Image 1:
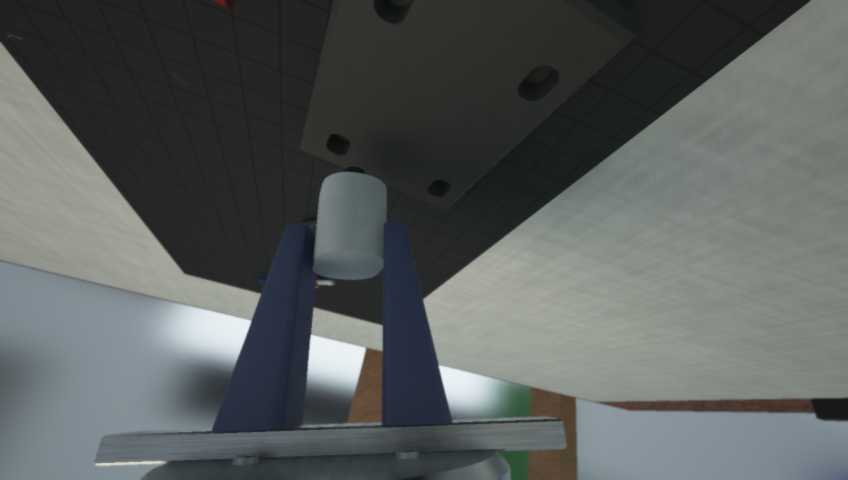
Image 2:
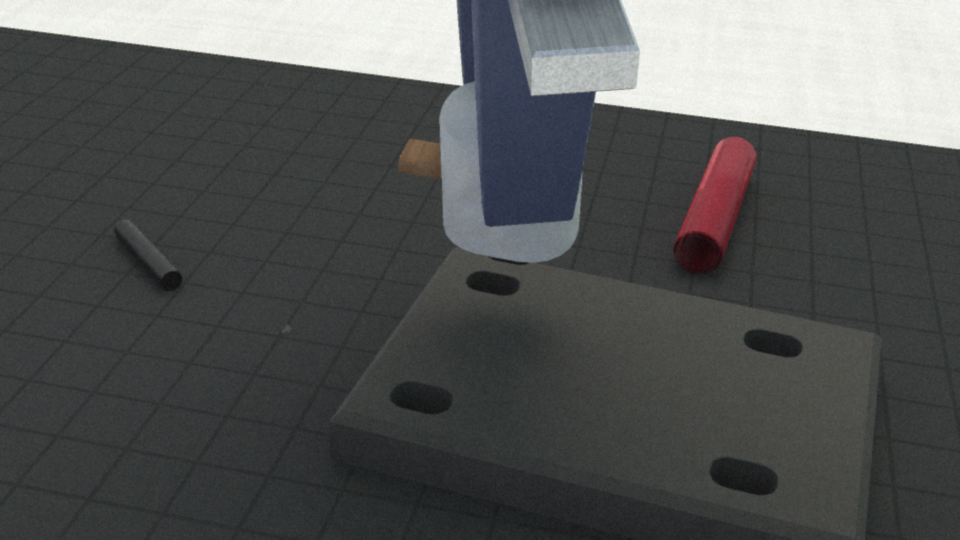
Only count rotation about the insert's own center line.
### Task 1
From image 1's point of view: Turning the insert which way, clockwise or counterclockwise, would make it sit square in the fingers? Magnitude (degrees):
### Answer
Counterclockwise, 22°

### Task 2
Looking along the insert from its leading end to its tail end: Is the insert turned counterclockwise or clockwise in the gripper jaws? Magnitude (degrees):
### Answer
Counterclockwise, 22°

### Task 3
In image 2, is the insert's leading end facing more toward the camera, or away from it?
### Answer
Away

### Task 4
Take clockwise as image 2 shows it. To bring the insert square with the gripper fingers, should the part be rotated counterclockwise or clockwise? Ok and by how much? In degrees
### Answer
Counterclockwise, 22°
